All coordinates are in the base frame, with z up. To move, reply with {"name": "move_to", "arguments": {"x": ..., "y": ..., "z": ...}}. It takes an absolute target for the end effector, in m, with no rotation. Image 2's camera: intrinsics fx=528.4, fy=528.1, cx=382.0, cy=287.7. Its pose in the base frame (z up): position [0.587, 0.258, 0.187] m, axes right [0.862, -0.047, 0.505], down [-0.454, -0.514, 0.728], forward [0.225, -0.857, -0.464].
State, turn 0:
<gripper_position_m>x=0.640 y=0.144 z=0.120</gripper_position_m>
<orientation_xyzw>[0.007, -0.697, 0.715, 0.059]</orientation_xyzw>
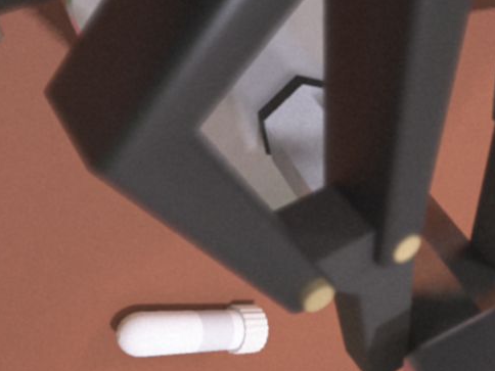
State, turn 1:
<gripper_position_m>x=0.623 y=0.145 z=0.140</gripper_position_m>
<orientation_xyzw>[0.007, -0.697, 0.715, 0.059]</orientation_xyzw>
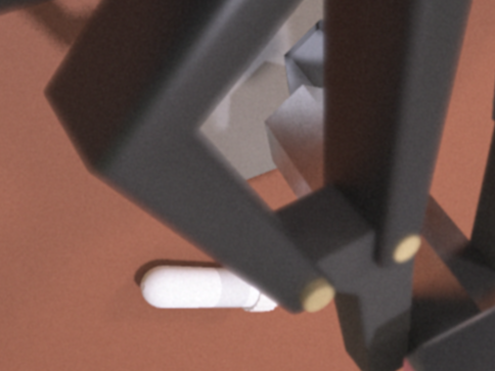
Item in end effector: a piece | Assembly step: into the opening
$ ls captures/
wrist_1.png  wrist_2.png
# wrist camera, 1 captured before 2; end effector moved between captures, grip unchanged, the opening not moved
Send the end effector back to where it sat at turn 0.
{"name": "move_to", "arguments": {"x": 0.640, "y": 0.144, "z": 0.120}}
